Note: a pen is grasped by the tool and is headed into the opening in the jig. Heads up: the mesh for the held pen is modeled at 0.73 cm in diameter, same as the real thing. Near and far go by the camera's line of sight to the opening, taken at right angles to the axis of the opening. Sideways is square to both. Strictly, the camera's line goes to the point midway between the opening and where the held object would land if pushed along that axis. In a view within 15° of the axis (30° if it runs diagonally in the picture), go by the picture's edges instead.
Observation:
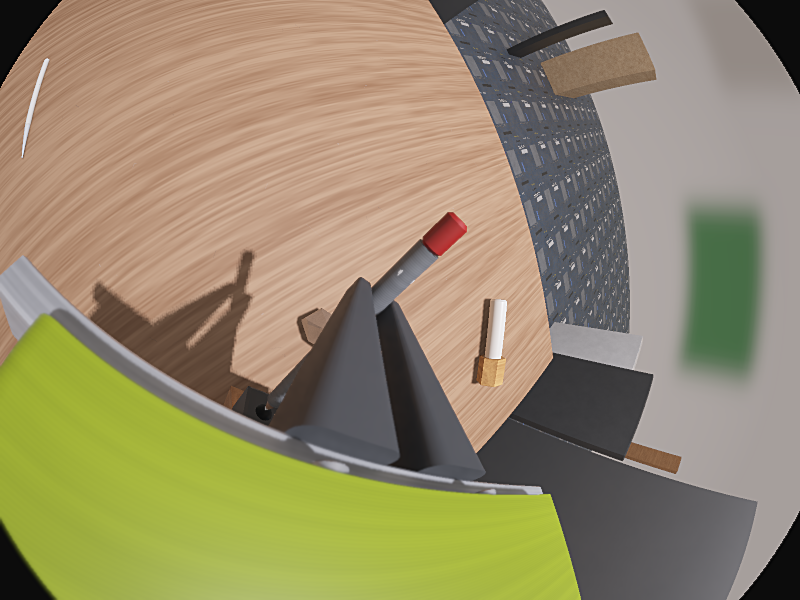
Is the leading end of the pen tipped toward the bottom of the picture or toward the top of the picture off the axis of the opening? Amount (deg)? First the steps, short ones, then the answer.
Leading end at (265, 409)
50 mm back along its center line: (318, 356)
If it were straight, that would be at (318, 356)
The difference has a component of 0.1 px toward the top of the picture
At about 2.82 px/mm, that's 0.1 / 2.82 = 0.0 mm
Its tail end leans asin(0.0 / 50) = 0° that way
So: 0 deg
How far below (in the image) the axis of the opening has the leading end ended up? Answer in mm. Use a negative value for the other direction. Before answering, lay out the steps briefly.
Leading end at (265, 409), opening at (263, 412)
Gap along the axis ≈ 2.3 mm
Pushed straight in, it lands at (264, 411)
Its miss has a component of 0.6 px toward the top of the picture
Scale that way ≈ 2.11 px/mm
Offset = 0.6 / 2.11 = 0.3 mm
So: -0.3
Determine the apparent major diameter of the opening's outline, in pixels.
18
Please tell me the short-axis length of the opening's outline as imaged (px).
14
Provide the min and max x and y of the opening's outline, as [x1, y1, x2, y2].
[255, 404, 272, 420]
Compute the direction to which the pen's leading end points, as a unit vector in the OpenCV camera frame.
[-0.68, 0.62, 0.39]
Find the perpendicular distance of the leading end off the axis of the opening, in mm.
0.6
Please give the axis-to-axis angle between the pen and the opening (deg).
0
